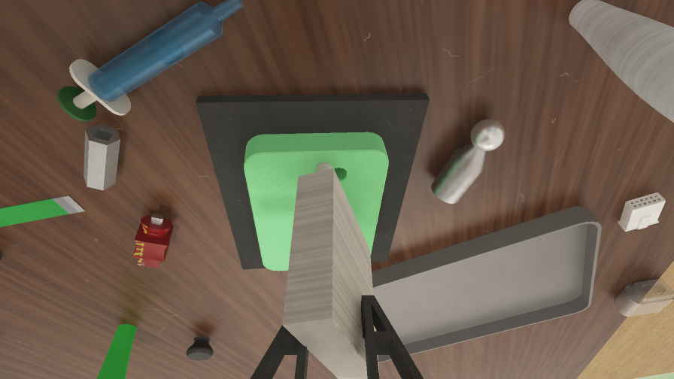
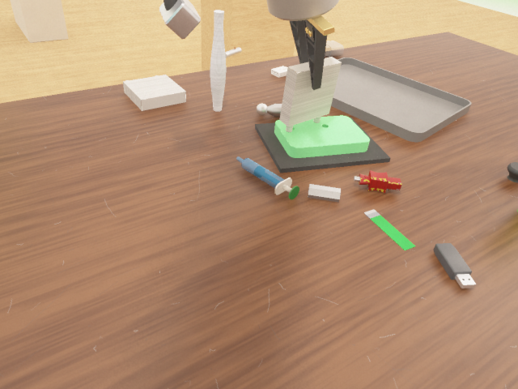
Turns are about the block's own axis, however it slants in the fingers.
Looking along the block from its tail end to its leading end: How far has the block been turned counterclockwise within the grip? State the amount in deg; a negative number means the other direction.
18
